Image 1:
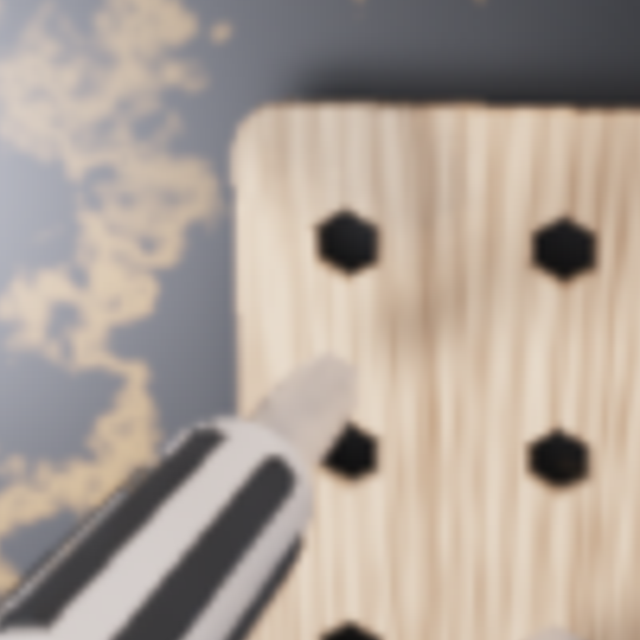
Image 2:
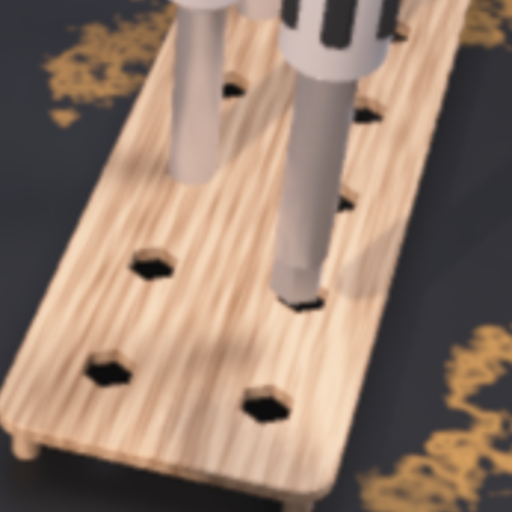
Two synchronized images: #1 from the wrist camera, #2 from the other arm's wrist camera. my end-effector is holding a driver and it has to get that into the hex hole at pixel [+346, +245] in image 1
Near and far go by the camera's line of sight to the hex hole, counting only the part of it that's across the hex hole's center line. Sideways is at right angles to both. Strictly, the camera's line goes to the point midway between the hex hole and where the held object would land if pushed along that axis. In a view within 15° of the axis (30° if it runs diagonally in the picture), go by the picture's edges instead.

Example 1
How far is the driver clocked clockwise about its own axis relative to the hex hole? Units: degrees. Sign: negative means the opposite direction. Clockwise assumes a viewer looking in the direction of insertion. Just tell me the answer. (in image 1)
0
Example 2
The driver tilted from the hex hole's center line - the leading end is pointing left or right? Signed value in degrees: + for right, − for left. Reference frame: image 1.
4
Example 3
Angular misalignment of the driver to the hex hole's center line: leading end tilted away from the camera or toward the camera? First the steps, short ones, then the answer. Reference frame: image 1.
If it were straight, the driver would be seen about 19° from end-on
It's seen about 16° from end-on
Its tail end leans 19 - 16 = 3° toward the camera, so its leading end points away from the camera
=> Away
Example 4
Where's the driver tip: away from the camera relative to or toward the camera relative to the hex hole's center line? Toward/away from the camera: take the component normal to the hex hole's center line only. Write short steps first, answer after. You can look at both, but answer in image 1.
Image 1: leading end at (327, 385), hex hole at (346, 245)
Image 2: leading end at (295, 286), hex hole at (266, 404)
Let g be the gap along the axis, d the offset away from image 1's camera, and s the offset to the right in image 1
s ≈ 5.9 mm
In image 1 it looks 16.9 mm out along the axis: 0.27 g + 0.96 d - 0.03 s = 16.9
In image 2 it looks 21.0 mm out along the axis: 0.7 g + 0.59 d + 0.4 s = 21.0
Solving: g = 15.3 mm, d = 13.5 mm
=> Away
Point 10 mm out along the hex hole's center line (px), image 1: (336, 263)
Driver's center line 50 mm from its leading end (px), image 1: (245, 483)
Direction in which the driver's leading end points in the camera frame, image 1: [0.04, -0.24, 0.97]
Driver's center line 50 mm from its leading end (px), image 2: (328, 73)
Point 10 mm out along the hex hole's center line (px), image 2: (271, 363)
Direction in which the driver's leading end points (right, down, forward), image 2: [0.01, 0.66, 0.75]
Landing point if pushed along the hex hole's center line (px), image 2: (287, 348)
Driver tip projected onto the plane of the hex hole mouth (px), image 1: (343, 351)
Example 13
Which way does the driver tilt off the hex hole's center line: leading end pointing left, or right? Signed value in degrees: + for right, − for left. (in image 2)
-1
